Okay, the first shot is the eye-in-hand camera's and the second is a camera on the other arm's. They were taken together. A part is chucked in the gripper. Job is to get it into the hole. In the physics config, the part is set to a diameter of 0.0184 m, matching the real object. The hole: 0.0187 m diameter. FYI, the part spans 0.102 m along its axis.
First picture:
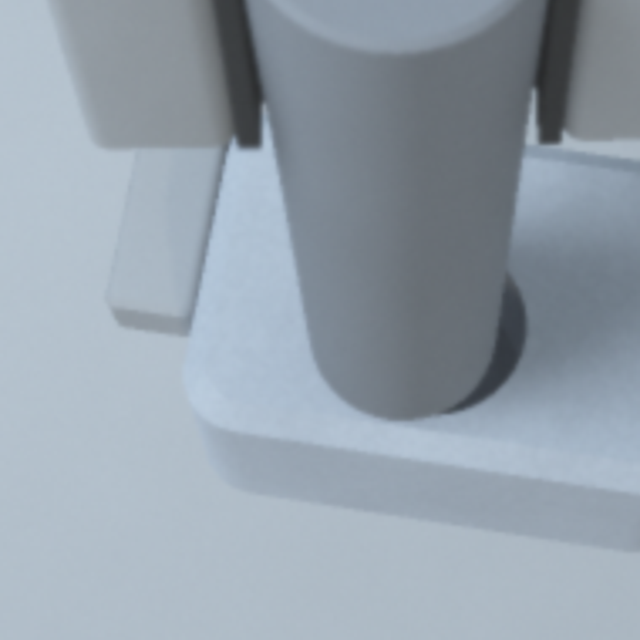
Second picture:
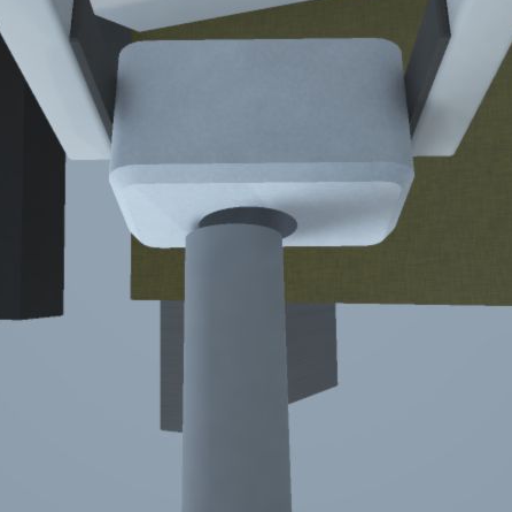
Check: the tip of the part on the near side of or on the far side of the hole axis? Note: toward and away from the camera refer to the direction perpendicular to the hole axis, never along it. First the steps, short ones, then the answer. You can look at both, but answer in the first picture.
The first picture: tip at x=402, y=328, hole at x=432, y=324
The second picture: tip at x=233, y=238, hole at x=248, y=226
Let g be the gap along the axis, d the offset away from the first picture's camera, and s the offset to the right in the first picture
s ≈ -3.0 mm
In the first picture it looks -0.5 mm out along the axis: 0.31 g + 0.95 d + 0.02 s = -0.5
In the second picture it looks 2.4 mm out along the axis: 0.93 g - 0.37 d - 0.07 s = 2.4
Solving: g = 1.9 mm, d = -1.1 mm
Final answer: near side

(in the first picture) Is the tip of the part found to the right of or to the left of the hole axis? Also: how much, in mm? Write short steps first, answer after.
Tip at x=402, y=328, hole at x=432, y=324
Gap along the axis ≈ 1.9 mm
Pushed straight in, it lands at x=402, y=334
Its miss has a component of 30.0 px left
Scale that way ≈ 10.14 px/mm
Offset = 30.0 / 10.14 = 3.0 mm
Final answer: 3.0 mm left

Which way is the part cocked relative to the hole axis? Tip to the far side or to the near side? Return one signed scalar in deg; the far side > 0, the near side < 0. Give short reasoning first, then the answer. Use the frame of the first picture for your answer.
If it were straight, the part would be seen about 18° from end-on
It's seen about 14° from end-on
Its rear end leans 18 - 14 = 4° to the near side, so its tip points to the far side
Final answer: +4

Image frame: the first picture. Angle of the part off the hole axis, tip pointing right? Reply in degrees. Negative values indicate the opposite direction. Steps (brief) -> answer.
Tip at x=402, y=328
50 mm back along its center line: x=399, y=176
If it were straight, that would be at x=398, y=130
The difference has a component of 1.2 px right
At about 12.92 px/mm, that's 1.2 / 12.92 = 0.1 mm
Its rear end leans asin(0.1 / 50) = 0° that way
Final answer: 0

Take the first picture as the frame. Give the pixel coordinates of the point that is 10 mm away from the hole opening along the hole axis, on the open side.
x=433, y=291

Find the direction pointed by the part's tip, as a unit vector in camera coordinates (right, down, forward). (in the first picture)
[0.00, 0.30, 0.96]

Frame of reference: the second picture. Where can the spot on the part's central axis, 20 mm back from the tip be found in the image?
x=235, y=346

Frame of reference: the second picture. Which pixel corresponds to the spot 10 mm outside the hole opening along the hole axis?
x=248, y=277

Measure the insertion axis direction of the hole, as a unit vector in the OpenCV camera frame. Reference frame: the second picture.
[-0.01, -0.89, 0.45]

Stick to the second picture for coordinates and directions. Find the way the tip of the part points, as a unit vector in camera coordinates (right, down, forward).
[-0.02, -0.92, 0.39]

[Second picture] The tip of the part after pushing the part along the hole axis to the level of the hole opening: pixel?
x=233, y=229
